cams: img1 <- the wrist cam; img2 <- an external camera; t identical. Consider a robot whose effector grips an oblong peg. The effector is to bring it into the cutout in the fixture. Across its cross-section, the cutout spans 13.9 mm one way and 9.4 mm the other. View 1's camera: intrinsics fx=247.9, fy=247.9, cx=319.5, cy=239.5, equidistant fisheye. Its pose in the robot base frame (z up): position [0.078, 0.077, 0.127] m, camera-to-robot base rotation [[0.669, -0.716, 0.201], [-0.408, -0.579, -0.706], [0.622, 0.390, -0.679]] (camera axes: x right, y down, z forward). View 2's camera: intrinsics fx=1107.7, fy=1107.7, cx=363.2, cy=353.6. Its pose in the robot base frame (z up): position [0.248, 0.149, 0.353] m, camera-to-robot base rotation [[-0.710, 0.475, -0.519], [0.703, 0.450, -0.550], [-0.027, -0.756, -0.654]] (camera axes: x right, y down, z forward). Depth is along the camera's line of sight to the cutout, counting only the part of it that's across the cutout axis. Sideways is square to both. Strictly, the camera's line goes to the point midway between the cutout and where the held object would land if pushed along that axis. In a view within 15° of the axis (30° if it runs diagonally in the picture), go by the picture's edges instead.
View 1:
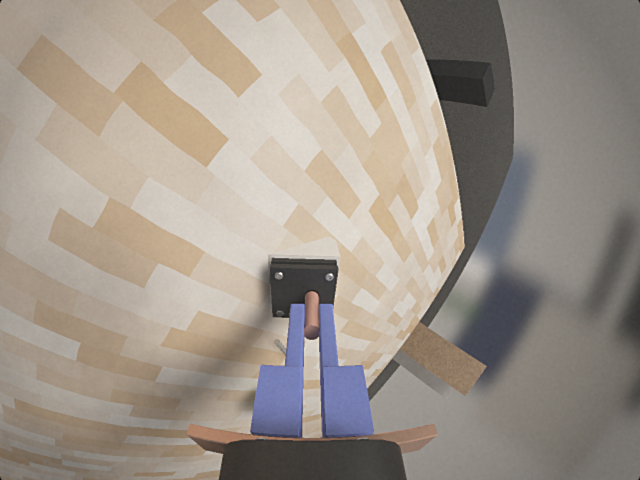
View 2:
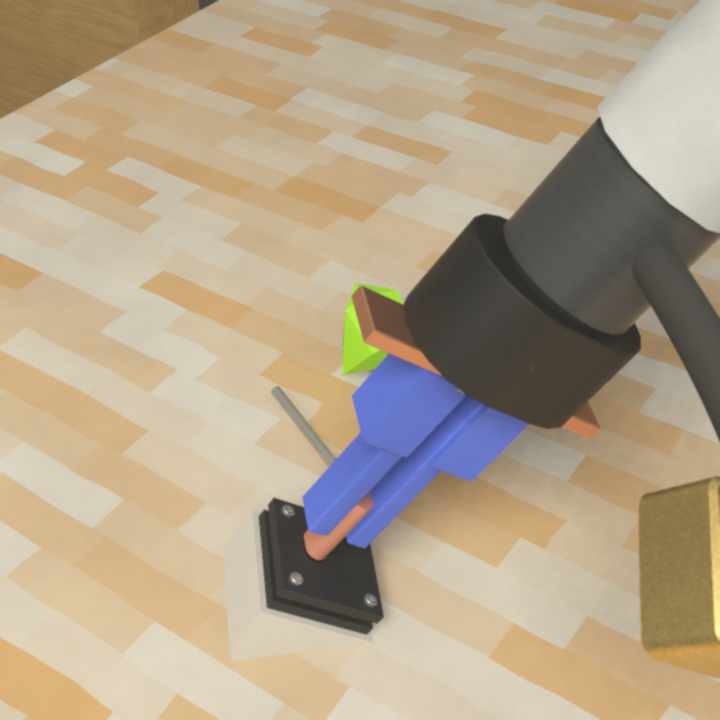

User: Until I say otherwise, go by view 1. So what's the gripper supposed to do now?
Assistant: Swing the oblong peg's tail end 3° right, pivoting on its leading end. Twist it 3° clockwise, as seen from its tail end. Move the oblong peg 0.7 mm toward the camera. Then slide it straight in.
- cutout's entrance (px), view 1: (311, 297)
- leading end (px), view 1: (311, 299)
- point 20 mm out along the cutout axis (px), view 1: (313, 318)
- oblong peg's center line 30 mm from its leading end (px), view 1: (311, 331)
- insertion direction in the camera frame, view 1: [-0.07, -0.45, 0.89]
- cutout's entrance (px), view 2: (314, 547)
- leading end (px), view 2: (314, 545)
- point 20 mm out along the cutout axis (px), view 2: (342, 514)
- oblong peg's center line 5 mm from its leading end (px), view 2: (321, 537)
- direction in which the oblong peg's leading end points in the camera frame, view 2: [-0.58, 0.67, 0.47]
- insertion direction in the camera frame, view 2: [-0.54, 0.69, 0.49]
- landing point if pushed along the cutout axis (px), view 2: (314, 546)
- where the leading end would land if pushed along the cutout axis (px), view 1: (311, 298)
